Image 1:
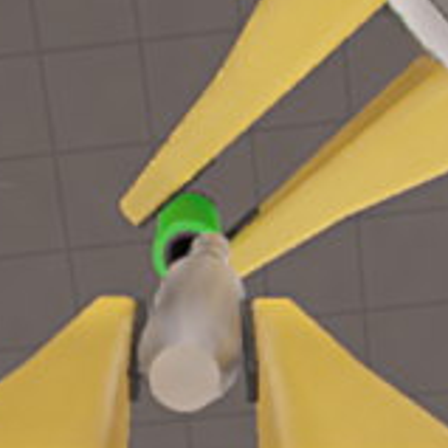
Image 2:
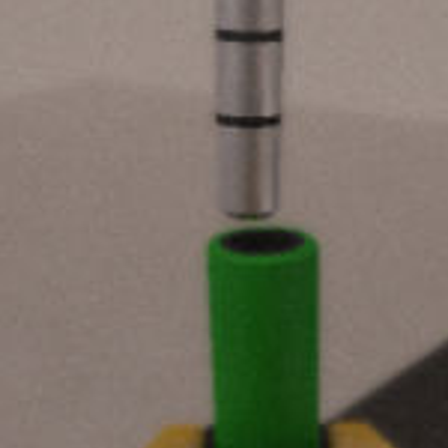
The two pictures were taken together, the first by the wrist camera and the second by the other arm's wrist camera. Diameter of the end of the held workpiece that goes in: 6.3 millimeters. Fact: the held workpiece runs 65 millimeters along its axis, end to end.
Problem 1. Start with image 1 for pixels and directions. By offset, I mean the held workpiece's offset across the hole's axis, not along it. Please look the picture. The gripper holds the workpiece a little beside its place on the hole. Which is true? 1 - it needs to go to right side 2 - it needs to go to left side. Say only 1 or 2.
2

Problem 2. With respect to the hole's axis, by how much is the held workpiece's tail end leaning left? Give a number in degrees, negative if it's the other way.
+3.4

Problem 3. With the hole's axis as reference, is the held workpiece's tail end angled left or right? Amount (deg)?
left, 3.4°

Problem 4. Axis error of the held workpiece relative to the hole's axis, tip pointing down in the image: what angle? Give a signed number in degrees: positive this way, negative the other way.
-0.6

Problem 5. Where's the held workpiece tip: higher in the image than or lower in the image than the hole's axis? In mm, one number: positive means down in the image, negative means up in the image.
-1.9

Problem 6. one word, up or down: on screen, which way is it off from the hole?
up
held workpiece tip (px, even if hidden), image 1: (211, 249)
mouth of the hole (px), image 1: (188, 255)
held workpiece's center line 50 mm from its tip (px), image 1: (192, 337)
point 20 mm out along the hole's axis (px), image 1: (187, 282)
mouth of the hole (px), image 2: (262, 241)
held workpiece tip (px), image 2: (248, 215)
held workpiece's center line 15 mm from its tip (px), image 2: (249, 56)
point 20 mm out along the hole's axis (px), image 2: (257, 39)
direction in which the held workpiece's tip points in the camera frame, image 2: [-0.02, 0.90, 0.43]
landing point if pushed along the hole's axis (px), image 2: (249, 254)
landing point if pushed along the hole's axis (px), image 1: (210, 244)
